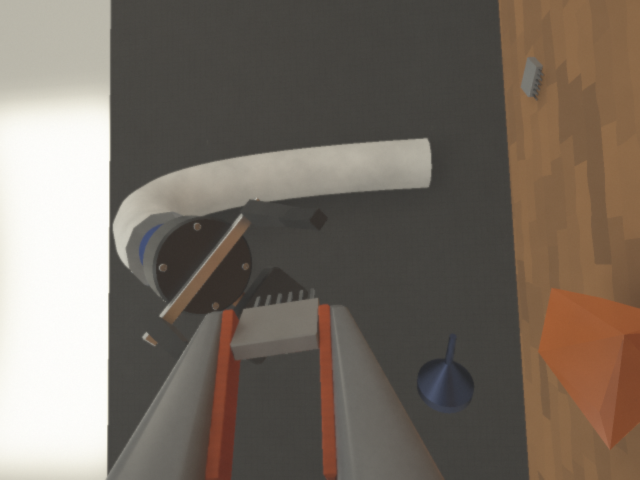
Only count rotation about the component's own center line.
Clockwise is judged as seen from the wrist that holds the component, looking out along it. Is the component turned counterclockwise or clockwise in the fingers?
Counterclockwise

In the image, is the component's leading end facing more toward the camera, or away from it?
Away

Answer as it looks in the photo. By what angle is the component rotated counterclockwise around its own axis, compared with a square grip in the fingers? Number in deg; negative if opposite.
+6

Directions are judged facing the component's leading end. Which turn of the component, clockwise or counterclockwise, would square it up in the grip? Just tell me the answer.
Counterclockwise

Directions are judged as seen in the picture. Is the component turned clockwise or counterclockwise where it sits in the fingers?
Counterclockwise
